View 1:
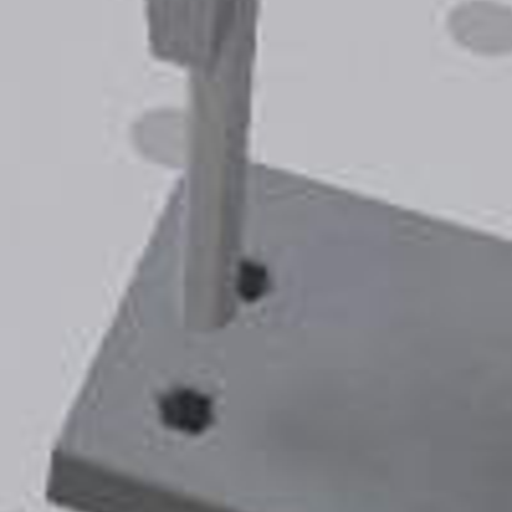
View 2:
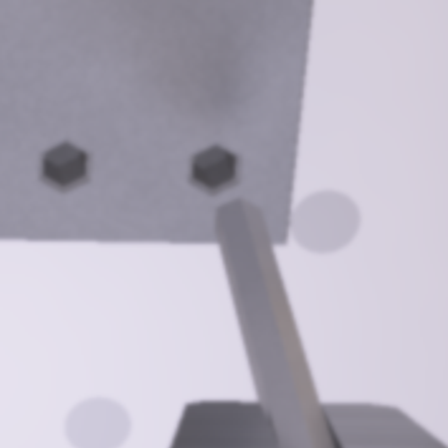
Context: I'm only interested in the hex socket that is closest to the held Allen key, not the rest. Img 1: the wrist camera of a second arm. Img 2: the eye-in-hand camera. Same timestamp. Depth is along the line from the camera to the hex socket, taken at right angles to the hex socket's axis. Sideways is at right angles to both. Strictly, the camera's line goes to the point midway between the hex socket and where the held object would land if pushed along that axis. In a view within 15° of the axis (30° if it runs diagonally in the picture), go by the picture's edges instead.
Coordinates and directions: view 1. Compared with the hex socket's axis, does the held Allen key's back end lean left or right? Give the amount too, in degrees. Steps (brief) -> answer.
Tip at (205, 314)
20 mm back along its center line: (217, 117)
If it were straight, that would be at (237, 132)
The difference has a component of 22.0 px left
At about 14.06 px/mm, that's 22.0 / 14.06 = 1.6 mm
Its back end leans asin(1.6 / 20) = 5° that way, so its tip points right
So: left, 5 deg

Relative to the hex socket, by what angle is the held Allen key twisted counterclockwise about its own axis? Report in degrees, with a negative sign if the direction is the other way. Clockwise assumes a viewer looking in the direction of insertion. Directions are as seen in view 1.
0

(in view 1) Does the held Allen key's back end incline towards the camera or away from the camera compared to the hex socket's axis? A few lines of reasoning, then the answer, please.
If it were straight, the held Allen key would be seen about 41° from end-on
It's seen about 45° from end-on
Its back end leans 45 - 41 = 4° away from the camera, so its tip points towards the camera
So: away

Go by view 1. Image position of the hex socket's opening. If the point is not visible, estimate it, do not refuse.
(189, 407)

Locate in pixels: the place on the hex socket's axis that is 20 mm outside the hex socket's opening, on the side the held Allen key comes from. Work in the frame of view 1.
(219, 238)

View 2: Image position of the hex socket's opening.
(215, 168)

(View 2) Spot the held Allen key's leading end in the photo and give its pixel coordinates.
(237, 217)

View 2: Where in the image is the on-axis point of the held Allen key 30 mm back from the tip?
(291, 410)

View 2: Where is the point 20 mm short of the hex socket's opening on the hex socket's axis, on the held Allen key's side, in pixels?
(256, 259)

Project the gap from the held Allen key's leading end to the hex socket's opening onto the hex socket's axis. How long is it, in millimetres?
11.3 mm

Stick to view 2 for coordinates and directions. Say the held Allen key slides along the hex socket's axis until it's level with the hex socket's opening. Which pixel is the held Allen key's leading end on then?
(215, 169)

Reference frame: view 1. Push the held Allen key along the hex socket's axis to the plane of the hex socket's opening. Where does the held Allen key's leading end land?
(189, 407)
